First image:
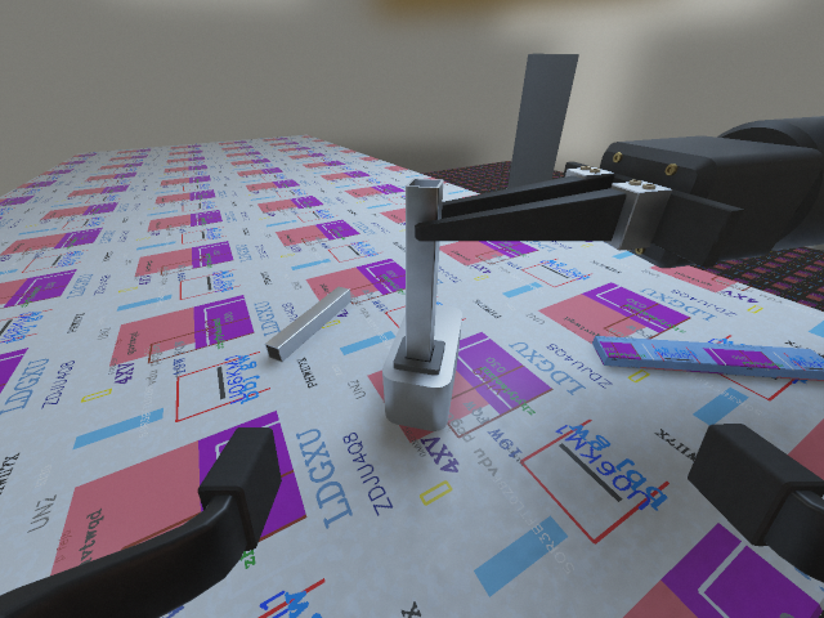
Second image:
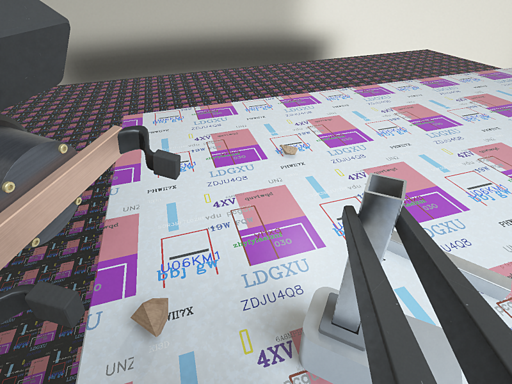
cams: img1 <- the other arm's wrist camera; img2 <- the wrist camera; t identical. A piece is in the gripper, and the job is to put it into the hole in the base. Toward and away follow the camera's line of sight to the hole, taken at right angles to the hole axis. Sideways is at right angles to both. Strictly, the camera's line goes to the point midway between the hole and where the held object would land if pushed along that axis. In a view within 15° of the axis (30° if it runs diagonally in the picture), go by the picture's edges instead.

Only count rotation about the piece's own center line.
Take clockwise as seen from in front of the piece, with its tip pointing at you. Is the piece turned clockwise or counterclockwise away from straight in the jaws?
counterclockwise

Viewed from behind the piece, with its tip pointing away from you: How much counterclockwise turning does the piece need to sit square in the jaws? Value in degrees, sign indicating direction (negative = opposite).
25

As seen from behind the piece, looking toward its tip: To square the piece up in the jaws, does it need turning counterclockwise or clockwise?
counterclockwise
